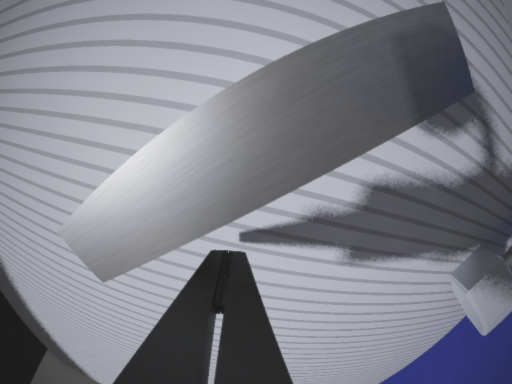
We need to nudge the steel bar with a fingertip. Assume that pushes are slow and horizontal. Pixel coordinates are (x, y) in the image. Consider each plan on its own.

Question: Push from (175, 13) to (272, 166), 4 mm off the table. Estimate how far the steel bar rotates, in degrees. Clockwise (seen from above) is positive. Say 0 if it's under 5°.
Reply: 23

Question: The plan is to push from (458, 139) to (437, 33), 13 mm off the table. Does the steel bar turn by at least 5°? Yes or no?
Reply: Yes

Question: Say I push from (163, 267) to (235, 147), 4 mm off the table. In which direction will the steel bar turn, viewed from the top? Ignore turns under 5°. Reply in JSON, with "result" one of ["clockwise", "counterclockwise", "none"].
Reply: {"result": "clockwise"}

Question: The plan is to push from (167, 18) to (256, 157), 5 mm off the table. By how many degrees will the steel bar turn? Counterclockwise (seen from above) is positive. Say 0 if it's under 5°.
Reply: -20

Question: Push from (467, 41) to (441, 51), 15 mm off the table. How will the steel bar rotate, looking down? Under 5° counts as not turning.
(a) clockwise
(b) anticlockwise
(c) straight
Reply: c

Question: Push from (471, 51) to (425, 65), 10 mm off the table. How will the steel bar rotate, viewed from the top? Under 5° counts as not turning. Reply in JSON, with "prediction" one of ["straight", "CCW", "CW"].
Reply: {"prediction": "straight"}

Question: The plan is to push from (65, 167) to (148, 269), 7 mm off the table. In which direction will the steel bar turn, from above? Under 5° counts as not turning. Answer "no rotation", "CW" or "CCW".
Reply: CCW

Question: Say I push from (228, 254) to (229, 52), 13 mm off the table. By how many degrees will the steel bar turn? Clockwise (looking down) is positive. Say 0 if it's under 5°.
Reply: 26

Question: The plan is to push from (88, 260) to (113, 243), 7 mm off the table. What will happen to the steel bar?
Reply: It slides along with almost no turn.

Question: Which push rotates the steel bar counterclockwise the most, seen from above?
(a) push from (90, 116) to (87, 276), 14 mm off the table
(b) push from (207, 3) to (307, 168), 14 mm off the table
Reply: (a)
